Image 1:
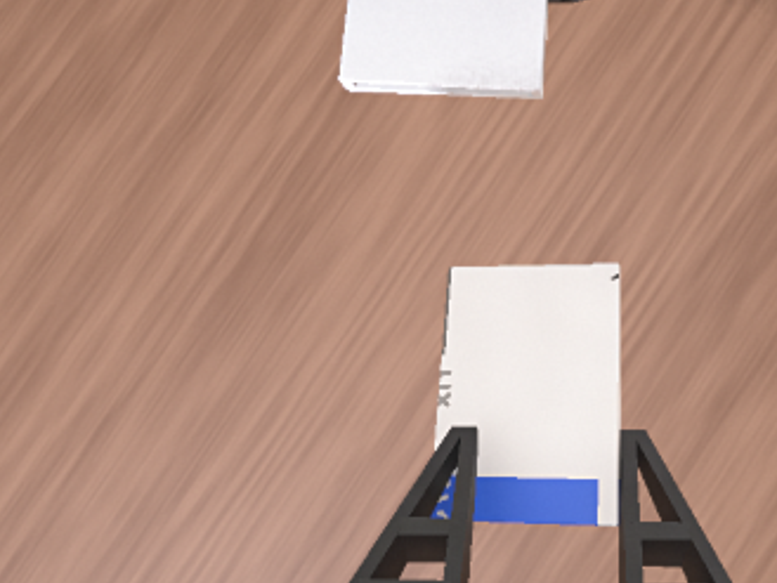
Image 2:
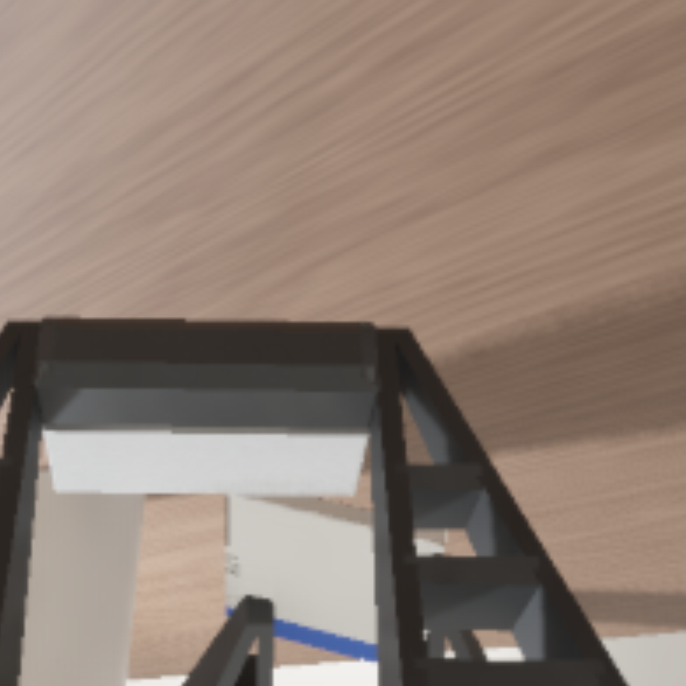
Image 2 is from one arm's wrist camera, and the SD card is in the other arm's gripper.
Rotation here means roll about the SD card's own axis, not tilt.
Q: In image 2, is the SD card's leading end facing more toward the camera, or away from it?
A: Toward
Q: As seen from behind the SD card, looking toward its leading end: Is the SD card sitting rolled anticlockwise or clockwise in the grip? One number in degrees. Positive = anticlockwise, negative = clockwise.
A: +14
